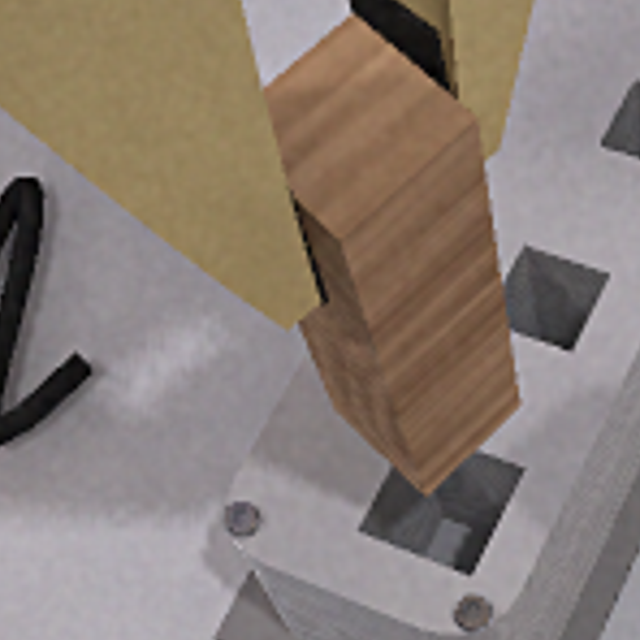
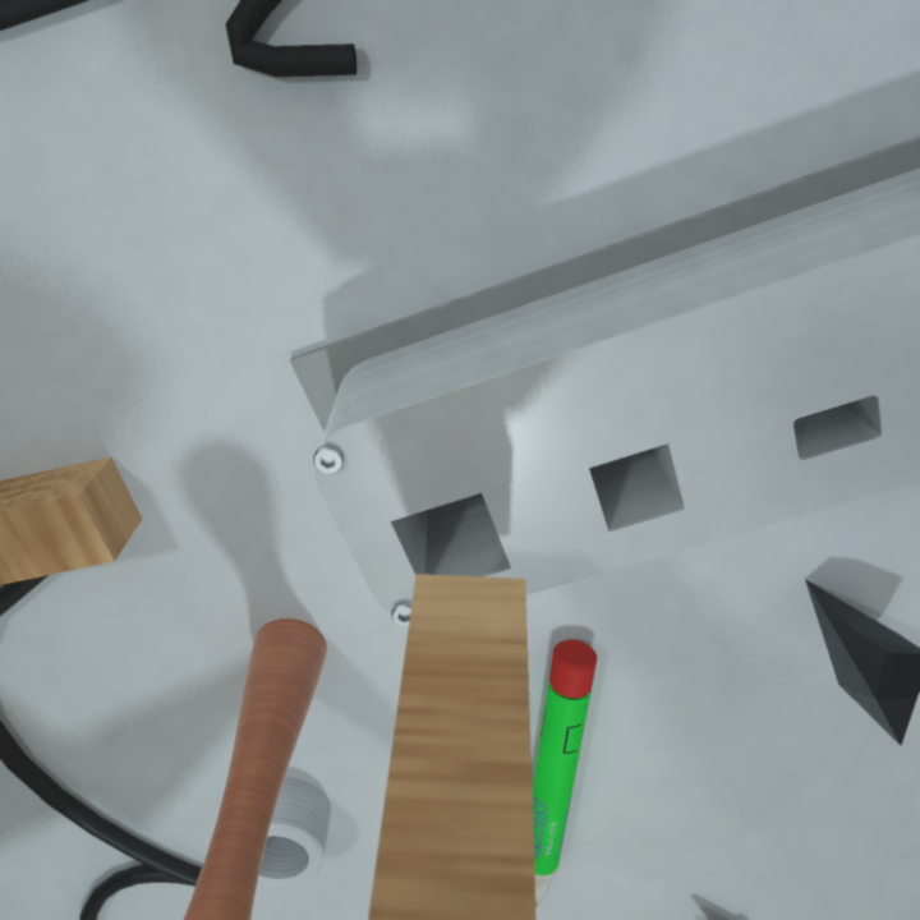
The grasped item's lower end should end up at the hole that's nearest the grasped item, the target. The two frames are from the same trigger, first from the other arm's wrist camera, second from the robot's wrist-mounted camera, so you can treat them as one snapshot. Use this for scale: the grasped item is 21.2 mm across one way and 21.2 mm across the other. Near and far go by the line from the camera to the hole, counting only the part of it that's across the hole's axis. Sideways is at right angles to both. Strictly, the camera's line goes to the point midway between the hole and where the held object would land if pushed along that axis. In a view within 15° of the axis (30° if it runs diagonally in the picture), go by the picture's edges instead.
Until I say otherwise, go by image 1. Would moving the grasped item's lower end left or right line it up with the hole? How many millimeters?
left, 2.4 mm

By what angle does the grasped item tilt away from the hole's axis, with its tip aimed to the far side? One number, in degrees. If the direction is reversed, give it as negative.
8

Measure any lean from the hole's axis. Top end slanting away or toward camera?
toward

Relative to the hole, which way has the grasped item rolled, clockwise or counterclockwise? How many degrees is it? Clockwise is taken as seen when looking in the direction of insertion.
clockwise, 20°

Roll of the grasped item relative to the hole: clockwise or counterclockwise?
clockwise

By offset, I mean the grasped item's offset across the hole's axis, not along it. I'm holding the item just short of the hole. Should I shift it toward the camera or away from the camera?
I should shift it toward the camera.

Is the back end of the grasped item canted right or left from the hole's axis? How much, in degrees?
0°
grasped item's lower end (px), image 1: [427, 408]
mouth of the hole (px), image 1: [441, 499]
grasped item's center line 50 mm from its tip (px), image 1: [388, 272]
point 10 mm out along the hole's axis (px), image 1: [432, 473]
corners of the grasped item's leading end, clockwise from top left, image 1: [334, 410], [428, 322], [521, 405], [426, 497]
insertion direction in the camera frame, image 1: [0.01, 0.52, 0.86]
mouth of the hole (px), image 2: [451, 545]
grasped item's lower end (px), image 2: [469, 615]
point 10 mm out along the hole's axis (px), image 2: [452, 571]
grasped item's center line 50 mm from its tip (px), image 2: [456, 866]
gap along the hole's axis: 26.6 mm
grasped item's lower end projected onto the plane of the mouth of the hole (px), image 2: [466, 540]
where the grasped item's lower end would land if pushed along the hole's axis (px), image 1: [450, 481]

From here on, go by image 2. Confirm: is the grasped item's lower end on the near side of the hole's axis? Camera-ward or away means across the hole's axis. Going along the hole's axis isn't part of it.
yes

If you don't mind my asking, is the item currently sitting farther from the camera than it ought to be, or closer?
closer
